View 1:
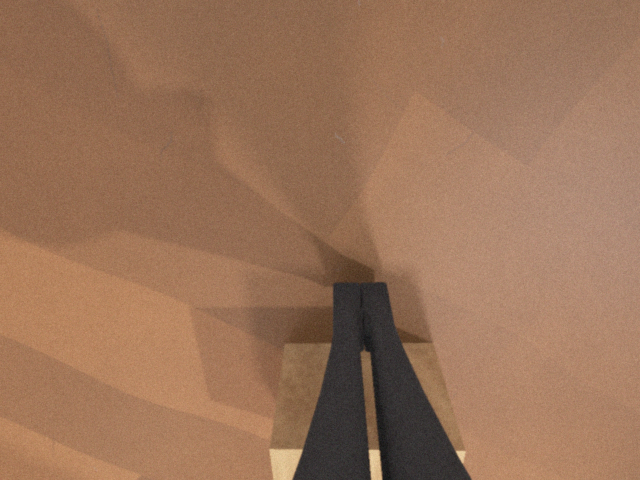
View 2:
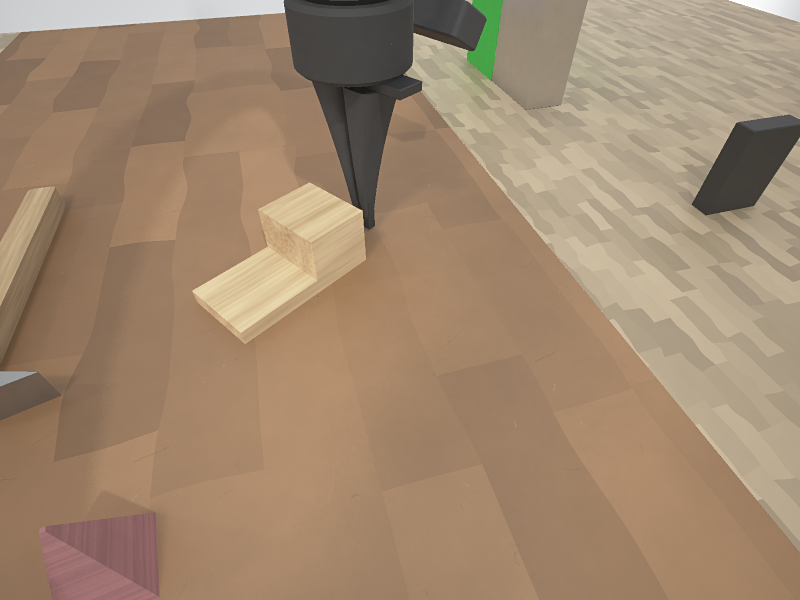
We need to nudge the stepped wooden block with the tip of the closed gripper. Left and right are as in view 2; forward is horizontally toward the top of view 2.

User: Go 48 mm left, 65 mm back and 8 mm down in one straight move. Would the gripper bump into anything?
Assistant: Yes.
